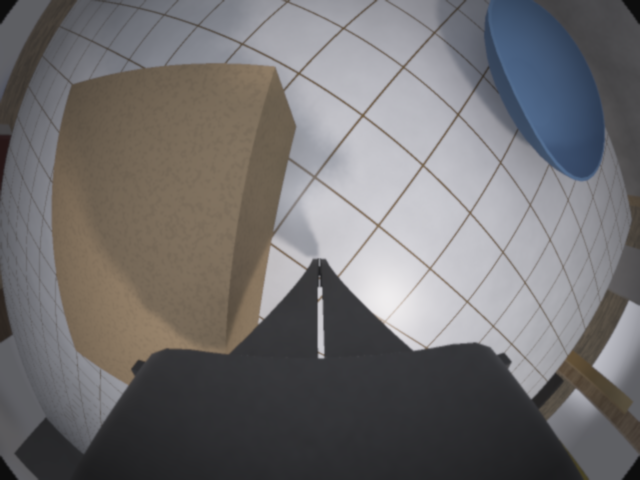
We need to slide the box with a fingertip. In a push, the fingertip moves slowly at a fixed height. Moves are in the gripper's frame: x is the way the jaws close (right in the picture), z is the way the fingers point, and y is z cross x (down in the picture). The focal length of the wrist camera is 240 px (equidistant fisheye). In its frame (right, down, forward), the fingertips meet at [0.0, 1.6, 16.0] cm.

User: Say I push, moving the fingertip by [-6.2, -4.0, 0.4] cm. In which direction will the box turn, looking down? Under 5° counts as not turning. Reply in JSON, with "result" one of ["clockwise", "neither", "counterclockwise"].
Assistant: {"result": "counterclockwise"}
